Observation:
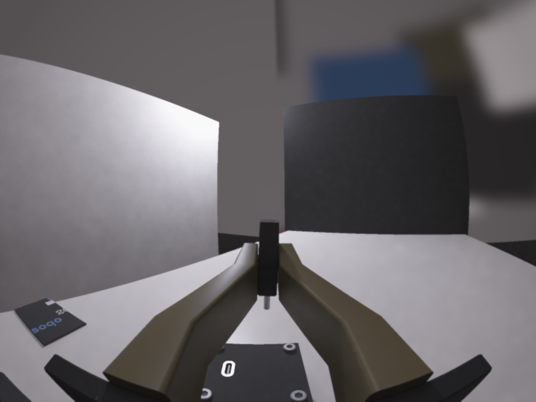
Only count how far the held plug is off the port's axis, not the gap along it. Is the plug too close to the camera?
No.

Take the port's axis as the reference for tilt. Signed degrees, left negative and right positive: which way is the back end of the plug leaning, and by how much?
+2°

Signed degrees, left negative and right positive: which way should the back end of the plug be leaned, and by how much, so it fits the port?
-2°

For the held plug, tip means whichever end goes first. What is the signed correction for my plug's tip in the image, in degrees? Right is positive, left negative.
2°

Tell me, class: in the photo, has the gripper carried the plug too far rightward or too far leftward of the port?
It has carried it too far rightward.
